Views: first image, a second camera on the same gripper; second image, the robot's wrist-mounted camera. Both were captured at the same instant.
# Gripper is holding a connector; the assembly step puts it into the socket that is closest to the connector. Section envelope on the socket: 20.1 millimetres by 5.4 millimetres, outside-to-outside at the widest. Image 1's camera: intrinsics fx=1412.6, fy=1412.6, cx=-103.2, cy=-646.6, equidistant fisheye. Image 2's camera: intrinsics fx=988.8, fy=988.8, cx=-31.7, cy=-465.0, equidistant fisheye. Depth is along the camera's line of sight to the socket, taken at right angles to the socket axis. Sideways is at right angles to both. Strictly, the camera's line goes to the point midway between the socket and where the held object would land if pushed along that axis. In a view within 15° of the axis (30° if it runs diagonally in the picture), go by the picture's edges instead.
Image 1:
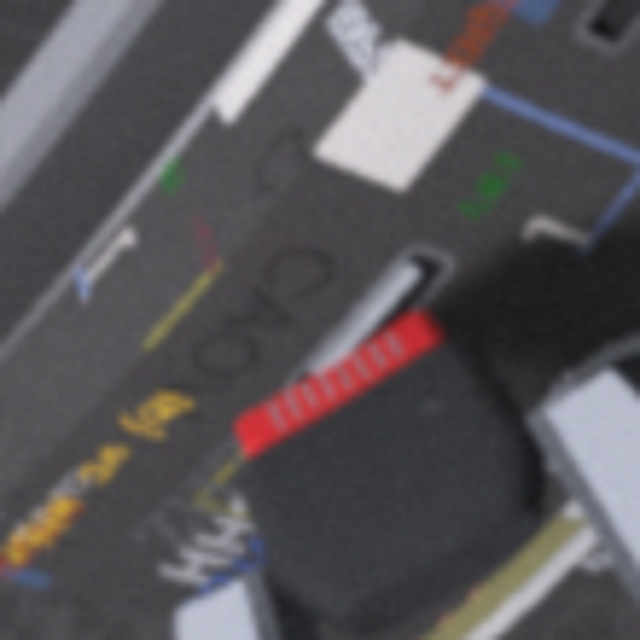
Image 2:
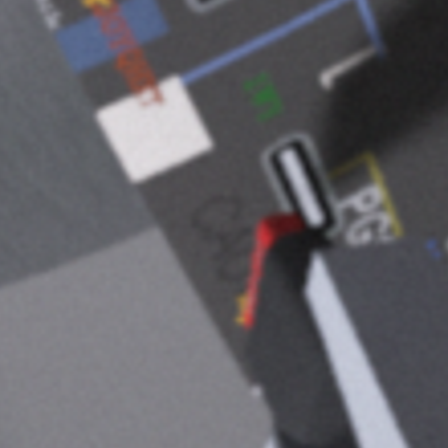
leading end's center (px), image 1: (338, 378)
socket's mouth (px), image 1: (368, 330)
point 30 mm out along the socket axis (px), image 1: (477, 537)
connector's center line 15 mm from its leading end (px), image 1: (395, 488)
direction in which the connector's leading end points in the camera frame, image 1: [-0.06, -0.02, 1.00]
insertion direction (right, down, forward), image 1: [-0.04, -0.02, 1.00]
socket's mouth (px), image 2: (304, 191)
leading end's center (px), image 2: (269, 268)
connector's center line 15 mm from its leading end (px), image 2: (308, 340)
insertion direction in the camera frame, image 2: [-0.04, 0.02, 1.00]
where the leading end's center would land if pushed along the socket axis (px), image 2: (245, 218)
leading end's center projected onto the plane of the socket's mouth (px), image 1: (303, 304)
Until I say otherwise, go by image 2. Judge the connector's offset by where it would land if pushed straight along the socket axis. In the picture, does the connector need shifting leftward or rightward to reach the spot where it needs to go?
It needs shifting rightward.
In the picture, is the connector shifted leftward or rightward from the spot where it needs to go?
It's shifted leftward.
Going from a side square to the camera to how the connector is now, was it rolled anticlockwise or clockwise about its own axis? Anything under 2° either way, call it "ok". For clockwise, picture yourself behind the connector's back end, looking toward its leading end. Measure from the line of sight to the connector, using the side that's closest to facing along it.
clockwise
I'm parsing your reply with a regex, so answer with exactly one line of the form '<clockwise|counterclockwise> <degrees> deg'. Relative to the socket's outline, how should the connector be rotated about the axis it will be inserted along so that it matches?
counterclockwise 25 deg
